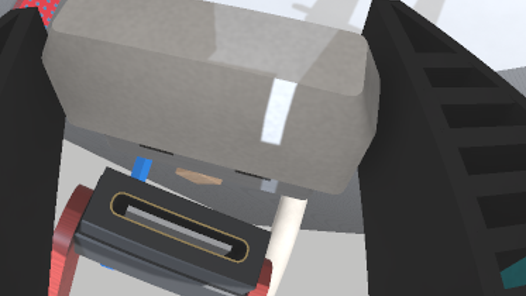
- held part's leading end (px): (208, 162)
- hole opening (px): (180, 228)
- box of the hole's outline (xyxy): [112, 195, 246, 259]
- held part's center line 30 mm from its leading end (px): (205, 32)
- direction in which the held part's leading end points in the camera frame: [0.09, 0.57, 0.82]
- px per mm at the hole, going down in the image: 3.9
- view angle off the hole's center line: 18 degrees
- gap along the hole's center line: 43.5 mm
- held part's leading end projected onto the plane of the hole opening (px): (163, 228)

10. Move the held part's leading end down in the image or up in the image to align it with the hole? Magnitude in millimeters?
up, 0.4 mm

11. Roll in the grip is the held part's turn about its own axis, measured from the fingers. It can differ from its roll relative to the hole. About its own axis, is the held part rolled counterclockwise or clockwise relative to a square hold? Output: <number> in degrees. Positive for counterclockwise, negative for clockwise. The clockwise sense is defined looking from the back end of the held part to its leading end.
-18

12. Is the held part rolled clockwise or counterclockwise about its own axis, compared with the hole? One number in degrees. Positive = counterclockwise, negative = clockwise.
0

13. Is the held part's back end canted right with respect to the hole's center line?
no

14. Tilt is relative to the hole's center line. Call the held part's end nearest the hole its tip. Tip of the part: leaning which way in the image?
Right

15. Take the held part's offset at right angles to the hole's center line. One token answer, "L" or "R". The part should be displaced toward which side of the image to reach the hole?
R

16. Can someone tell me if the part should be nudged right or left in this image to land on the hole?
It should be nudged right.

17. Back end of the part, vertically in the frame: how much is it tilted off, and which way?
6°, up
